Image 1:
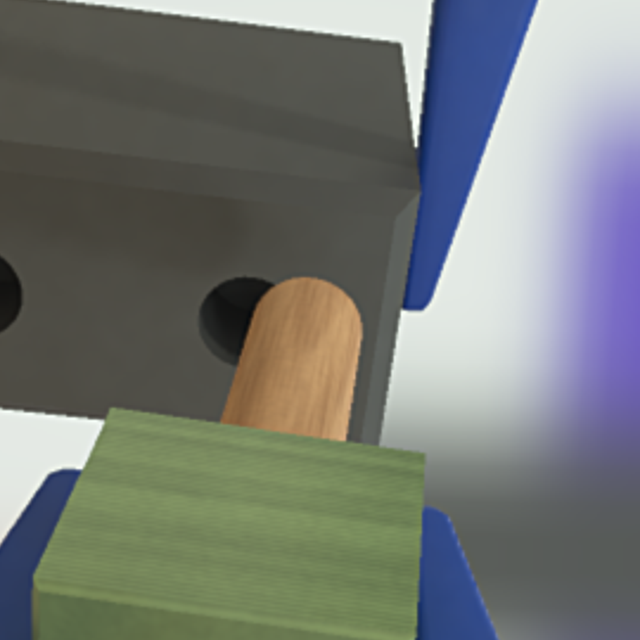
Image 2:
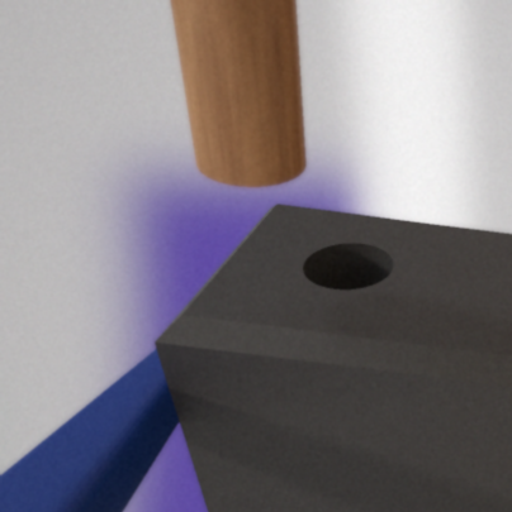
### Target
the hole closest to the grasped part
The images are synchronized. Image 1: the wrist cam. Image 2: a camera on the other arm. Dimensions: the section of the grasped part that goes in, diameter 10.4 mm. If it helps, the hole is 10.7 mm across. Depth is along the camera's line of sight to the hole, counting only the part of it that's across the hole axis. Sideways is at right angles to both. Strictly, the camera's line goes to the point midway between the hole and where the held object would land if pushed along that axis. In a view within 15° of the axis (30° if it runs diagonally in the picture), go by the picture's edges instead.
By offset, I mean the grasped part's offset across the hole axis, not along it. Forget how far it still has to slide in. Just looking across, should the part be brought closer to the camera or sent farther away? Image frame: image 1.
farther away

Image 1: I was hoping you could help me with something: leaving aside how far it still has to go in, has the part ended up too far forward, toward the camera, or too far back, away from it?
forward

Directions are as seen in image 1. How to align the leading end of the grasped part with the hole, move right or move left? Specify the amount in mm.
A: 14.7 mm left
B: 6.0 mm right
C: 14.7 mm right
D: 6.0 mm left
D

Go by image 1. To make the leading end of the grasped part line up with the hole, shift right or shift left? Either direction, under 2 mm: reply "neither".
Left

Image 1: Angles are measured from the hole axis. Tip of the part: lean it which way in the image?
Left

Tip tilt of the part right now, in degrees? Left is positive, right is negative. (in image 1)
-4°

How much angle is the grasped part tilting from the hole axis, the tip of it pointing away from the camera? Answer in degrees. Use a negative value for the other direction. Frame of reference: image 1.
1
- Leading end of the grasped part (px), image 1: [307, 329]
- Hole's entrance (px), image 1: [247, 323]
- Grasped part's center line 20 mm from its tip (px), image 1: [284, 427]
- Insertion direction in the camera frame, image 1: [0.02, -0.54, 0.84]
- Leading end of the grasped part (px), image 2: [252, 162]
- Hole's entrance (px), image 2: [348, 265]
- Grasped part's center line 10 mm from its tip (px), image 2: [242, 66]
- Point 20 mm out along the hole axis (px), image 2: [331, 108]
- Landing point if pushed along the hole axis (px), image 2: [276, 294]
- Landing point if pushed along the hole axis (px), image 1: [310, 262]

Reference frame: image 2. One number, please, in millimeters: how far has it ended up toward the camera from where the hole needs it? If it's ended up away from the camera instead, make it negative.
+4.7 mm

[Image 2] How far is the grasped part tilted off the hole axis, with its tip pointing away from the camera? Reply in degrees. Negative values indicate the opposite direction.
2
